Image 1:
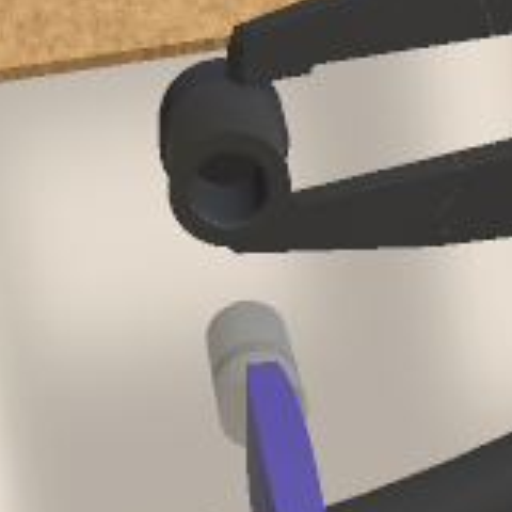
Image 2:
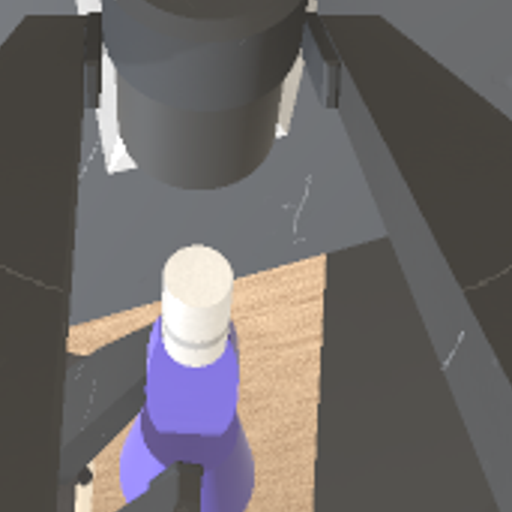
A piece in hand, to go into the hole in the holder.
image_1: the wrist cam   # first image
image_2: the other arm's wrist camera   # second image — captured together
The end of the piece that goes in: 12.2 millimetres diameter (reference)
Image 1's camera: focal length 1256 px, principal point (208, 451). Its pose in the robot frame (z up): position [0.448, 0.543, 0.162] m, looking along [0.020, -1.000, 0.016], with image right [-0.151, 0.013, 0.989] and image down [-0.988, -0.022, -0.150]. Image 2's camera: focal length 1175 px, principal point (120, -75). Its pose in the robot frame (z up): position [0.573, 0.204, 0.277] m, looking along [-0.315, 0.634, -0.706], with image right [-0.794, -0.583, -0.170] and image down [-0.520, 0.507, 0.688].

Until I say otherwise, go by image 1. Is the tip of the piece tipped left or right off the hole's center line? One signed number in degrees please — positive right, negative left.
-3.0
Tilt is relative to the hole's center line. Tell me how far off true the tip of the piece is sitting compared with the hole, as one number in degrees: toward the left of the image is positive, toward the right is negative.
3.0°
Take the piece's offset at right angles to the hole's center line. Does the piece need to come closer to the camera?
Yes.
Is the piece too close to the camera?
No.
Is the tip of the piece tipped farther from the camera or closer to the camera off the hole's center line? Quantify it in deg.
closer, 0.5°
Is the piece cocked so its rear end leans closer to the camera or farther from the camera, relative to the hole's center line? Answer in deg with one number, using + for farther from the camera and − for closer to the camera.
0.5
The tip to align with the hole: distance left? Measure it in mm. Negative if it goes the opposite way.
-0.4
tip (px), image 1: (245, 334)
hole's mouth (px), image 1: (229, 190)
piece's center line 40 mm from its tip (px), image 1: (282, 496)
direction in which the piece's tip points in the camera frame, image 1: [-0.09, -0.58, 0.81]
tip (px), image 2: (198, 276)
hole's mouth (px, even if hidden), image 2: (196, 119)
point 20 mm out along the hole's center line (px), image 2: (192, 191)
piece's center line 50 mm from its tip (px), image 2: (190, 401)
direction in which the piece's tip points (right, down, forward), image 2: [-0.02, -0.71, -0.70]
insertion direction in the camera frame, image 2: [-0.02, -0.67, -0.74]
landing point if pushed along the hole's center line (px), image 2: (208, 118)
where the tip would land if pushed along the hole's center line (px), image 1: (228, 199)
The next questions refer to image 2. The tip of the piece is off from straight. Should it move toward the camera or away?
toward
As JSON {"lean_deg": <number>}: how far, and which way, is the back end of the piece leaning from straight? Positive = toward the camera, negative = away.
{"lean_deg": 3.0}
